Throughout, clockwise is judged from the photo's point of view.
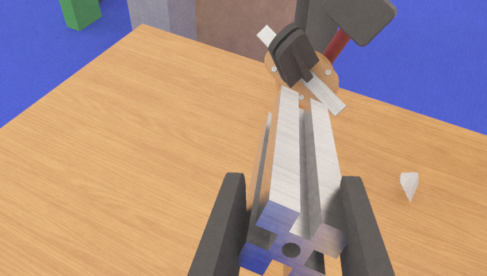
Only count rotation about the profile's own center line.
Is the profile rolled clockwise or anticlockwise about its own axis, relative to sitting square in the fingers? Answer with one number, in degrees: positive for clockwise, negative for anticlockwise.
+25
